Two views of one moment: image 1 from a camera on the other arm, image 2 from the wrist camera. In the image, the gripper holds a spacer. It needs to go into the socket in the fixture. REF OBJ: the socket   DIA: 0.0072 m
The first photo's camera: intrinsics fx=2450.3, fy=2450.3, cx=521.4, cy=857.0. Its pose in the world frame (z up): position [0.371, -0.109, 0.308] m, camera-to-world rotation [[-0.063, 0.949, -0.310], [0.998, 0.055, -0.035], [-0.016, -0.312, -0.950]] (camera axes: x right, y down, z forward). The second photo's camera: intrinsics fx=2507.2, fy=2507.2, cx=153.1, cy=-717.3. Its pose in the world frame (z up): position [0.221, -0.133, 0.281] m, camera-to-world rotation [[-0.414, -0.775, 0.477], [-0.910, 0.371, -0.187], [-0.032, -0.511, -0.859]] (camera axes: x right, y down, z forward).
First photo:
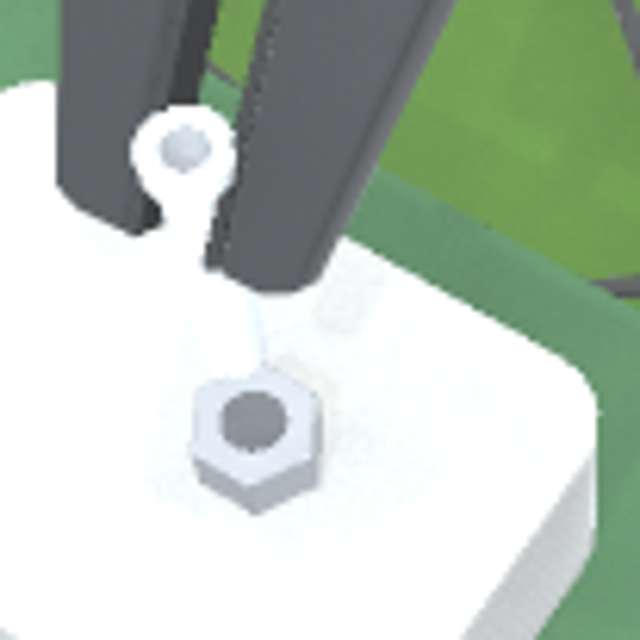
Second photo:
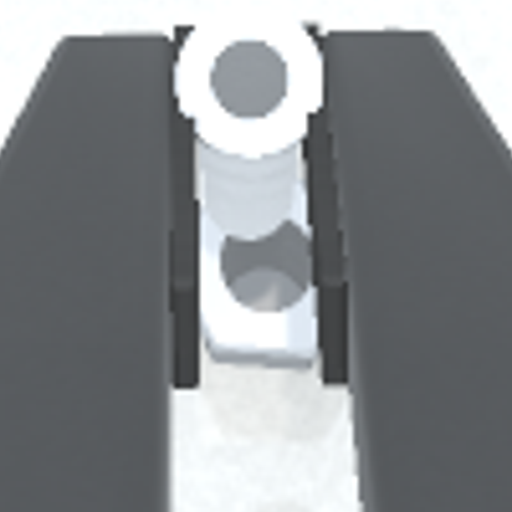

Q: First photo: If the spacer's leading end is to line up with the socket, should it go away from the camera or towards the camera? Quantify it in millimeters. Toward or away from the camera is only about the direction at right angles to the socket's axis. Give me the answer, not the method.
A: away, 2.2 mm
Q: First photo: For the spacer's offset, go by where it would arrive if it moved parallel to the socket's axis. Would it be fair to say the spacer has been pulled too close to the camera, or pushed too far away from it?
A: pulled
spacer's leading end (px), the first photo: (234, 348)
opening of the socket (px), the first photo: (253, 421)
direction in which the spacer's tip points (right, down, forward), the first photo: [0.02, 0.31, 0.95]
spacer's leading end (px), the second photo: (248, 191)
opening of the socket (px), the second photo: (267, 262)
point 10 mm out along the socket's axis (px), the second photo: (268, 238)
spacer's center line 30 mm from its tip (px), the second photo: (249, 90)
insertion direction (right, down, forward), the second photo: [0.03, 0.51, 0.86]
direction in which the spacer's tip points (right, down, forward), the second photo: [0.03, 0.51, 0.86]
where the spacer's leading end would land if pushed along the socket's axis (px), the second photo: (247, 240)
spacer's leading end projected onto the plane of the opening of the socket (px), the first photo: (257, 439)
